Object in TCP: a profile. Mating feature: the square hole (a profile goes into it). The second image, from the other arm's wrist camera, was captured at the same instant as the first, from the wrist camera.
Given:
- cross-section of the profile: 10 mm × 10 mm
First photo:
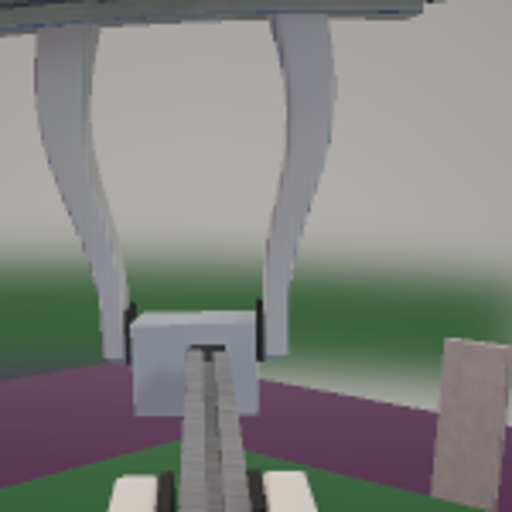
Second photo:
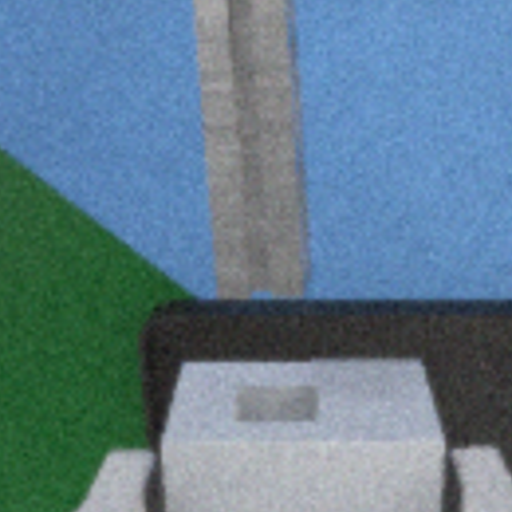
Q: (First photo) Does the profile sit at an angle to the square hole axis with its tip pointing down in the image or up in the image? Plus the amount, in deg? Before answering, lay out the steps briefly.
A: Tip at [206, 370]
50 mm back along its center line: [208, 433]
If it were straight, that would be at [194, 422]
The difference has a component of 10.4 px down in the image
At about 5.09 px/mm, that's 10.4 / 5.09 = 2.0 mm
Its rear end leans asin(2.0 / 50) = 2° that way, so its tip points up in the image
Answer: up, 2°
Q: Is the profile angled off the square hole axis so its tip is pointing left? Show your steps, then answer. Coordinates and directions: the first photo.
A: Tip at [206, 370]
50 mm back along its center line: [208, 433]
If it were straight, that would be at [194, 422]
The difference has a component of 14.8 px right
At about 5.26 px/mm, that's 14.8 / 5.26 = 2.8 mm
Its rear end leans asin(2.8 / 50) = 3° that way, so its tip points left
Answer: yes
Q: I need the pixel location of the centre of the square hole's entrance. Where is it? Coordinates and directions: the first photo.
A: [206, 364]
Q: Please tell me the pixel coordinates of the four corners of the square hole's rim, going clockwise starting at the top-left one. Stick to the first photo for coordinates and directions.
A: [185, 345], [225, 344], [226, 384], [187, 384]
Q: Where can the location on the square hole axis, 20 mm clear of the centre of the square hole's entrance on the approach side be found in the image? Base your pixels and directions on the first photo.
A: [202, 380]
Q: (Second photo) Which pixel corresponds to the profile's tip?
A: [266, 286]
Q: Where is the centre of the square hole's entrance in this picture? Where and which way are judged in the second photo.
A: [276, 402]
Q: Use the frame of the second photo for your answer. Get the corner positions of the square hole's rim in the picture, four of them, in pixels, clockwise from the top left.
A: [237, 386], [317, 385], [319, 420], [232, 421]
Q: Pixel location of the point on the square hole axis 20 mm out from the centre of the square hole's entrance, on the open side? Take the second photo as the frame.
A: [273, 249]
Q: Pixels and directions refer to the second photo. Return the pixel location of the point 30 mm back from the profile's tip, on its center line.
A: [248, 31]
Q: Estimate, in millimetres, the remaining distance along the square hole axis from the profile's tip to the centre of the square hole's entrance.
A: 15.9 mm
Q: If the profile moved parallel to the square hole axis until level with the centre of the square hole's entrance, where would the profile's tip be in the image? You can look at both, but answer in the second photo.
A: [269, 407]
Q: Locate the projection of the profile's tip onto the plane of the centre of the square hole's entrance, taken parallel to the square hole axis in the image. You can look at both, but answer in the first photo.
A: [209, 359]
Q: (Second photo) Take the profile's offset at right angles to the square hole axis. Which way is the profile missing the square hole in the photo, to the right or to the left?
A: It's missing it to the left.
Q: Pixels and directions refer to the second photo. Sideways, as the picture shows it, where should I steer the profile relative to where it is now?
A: Further right
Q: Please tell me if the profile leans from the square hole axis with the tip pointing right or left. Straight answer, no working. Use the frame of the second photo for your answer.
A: right
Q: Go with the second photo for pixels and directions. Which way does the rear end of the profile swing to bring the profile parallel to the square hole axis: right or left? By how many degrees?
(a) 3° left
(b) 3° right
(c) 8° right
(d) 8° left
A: b
